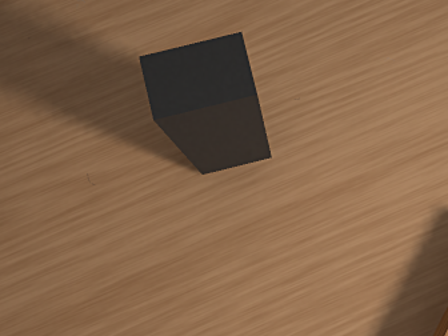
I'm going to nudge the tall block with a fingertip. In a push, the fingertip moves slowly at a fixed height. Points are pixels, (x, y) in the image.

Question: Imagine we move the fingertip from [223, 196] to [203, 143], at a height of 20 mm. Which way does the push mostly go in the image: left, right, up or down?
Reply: up

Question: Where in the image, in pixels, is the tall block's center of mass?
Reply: [218, 117]

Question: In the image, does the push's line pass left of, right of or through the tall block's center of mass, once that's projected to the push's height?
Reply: Left of it

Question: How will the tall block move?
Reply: It slides, and turns clockwise by about 30° (seen from above).
